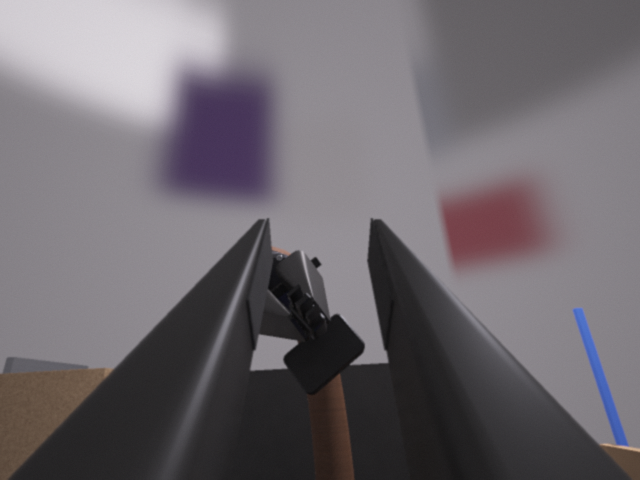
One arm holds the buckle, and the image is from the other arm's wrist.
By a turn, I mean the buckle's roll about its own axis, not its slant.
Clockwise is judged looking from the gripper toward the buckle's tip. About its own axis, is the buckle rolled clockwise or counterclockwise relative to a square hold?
clockwise
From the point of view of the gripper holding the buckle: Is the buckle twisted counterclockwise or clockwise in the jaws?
clockwise
